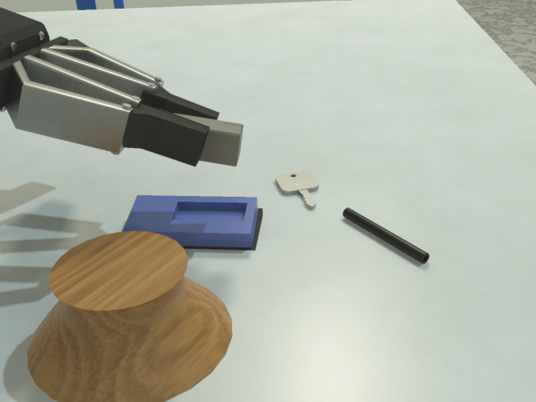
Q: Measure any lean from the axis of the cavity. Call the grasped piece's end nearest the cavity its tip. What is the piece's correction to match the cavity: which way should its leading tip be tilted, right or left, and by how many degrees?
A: Right, 11.3 degrees
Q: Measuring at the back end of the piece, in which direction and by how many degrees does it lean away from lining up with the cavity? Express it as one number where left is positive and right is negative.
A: -11.3°
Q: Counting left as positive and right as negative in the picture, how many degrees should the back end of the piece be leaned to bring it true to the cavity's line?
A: 11.3°
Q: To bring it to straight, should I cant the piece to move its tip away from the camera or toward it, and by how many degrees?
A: Tip away from the camera, 4.2°
